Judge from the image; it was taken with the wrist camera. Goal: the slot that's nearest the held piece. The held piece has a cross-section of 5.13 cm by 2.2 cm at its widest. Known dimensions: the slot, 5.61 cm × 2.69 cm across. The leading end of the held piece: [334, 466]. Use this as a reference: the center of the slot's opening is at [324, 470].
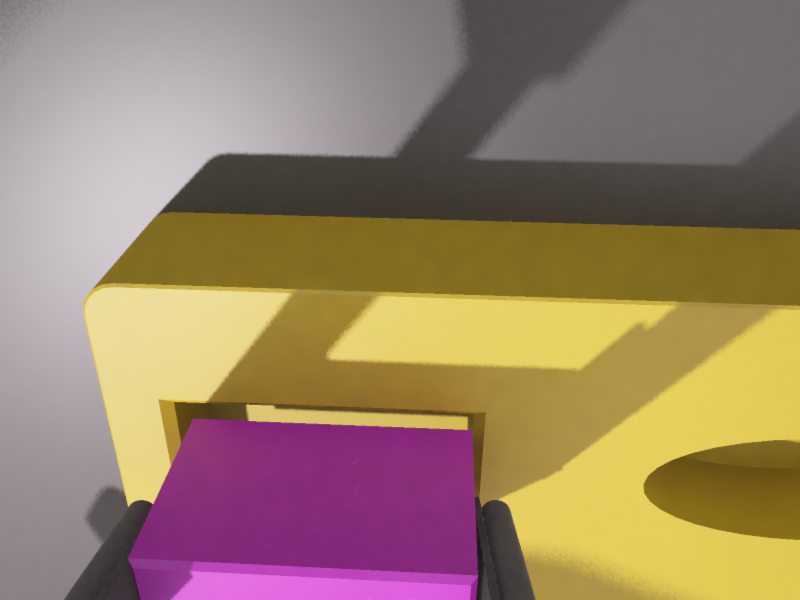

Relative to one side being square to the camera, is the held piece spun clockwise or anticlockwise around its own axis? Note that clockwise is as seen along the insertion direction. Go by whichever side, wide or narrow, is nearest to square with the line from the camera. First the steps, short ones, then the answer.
Across its leading end, its midline runs from [207, 461] to [463, 472]
Square to the camera, that would run from [206, 443] to [460, 489]
So it's rolled about 10° anticlockwise
=> Anticlockwise
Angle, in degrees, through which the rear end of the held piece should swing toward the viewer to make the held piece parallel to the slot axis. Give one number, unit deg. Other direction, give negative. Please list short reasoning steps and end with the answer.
If it were straight, the held piece would be seen about 43° from end-on
It's seen about 43° from end-on
Its rear end leans 43 - 43 = 0°
=> 0
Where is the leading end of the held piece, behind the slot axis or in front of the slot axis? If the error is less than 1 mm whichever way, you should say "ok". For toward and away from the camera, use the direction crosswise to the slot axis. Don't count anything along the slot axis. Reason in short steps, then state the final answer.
Leading end at [334, 466], slot at [324, 470]
Gap along the axis ≈ 0.2 mm
Pushed straight in, it lands at [334, 465]
Its miss has a component of 6.2 px toward the viewer
Scale that way ≈ 3.93 px/mm
Offset = 6.2 / 3.93 = 1.6 mm
=> In front
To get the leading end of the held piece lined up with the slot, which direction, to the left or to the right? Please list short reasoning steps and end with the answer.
Leading end at [334, 466], slot at [324, 470]
Gap along the axis ≈ 0.2 mm
Pushed straight in, it lands at [334, 465]
Its miss has a component of 9.4 px to the right
Scale that way ≈ 5.22 px/mm
Offset = 9.4 / 5.22 = 1.8 mm
=> Left
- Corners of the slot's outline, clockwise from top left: [170, 408], [474, 420], [466, 527], [189, 514]
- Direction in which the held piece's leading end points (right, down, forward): [0.06, -0.49, 0.87]
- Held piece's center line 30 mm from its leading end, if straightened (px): [308, 597]
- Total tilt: 0°
